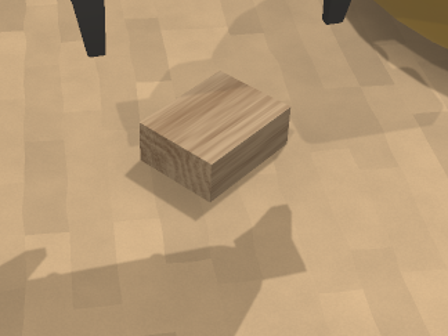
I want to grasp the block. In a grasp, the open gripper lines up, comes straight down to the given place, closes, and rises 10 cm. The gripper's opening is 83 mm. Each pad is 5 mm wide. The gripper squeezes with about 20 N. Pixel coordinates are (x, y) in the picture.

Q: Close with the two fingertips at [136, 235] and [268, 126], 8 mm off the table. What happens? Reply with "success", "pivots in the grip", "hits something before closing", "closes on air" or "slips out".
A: hits something before closing
